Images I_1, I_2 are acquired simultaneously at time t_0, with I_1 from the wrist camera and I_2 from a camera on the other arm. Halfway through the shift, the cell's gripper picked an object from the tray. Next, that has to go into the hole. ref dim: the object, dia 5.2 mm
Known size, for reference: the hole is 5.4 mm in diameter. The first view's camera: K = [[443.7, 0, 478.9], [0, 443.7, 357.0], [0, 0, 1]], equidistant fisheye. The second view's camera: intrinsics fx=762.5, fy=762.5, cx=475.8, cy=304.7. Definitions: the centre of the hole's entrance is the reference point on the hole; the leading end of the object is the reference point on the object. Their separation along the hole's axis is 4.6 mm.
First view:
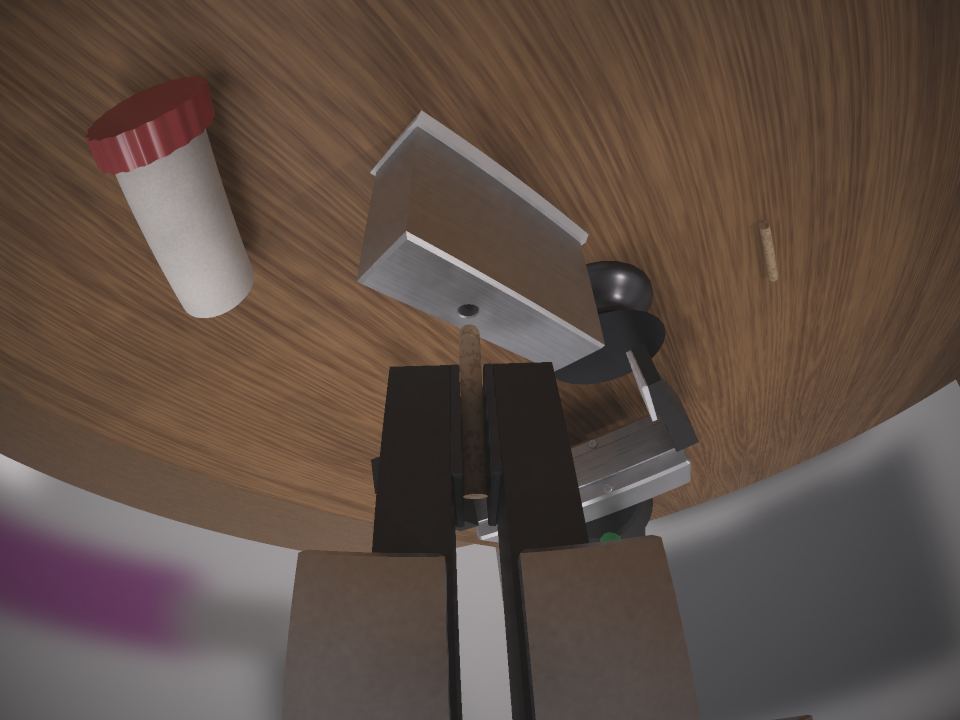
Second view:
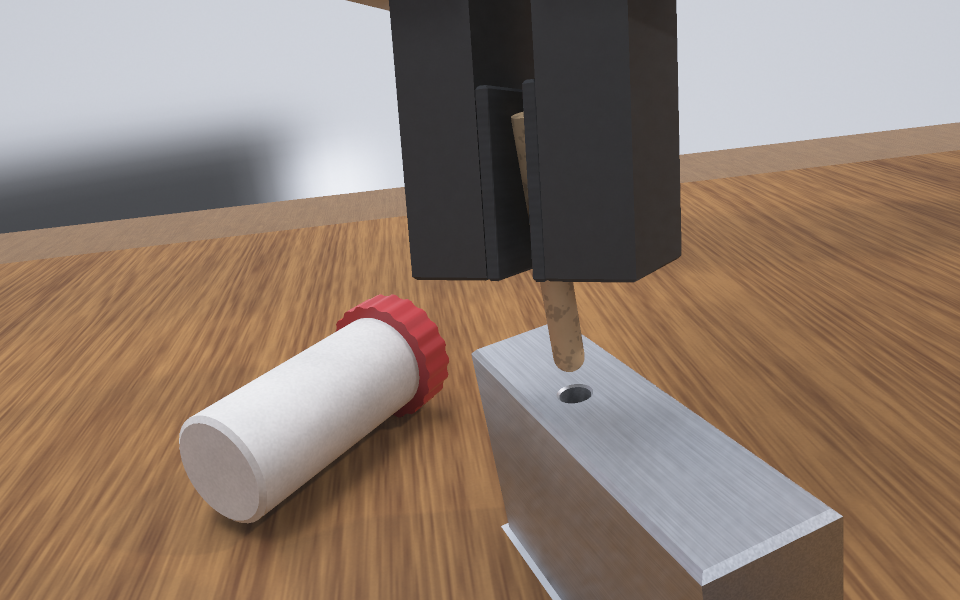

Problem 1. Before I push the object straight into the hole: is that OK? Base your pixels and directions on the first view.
Yes. It's lined up and straight, so guide it straight in.
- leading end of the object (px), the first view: [469, 326]
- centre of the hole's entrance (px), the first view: [468, 311]
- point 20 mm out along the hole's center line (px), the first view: [471, 381]
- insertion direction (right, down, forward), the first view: [-0.05, -0.87, 0.50]
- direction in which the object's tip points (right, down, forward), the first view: [-0.04, -0.87, 0.50]
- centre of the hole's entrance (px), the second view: [574, 393]
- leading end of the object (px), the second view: [571, 369]
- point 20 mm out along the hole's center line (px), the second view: [557, 285]
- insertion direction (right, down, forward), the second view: [0.19, 0.90, 0.39]
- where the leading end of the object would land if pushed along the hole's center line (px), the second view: [575, 393]
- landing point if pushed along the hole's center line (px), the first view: [468, 311]
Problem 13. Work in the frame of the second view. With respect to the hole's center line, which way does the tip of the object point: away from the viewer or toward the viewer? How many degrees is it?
0.1° toward
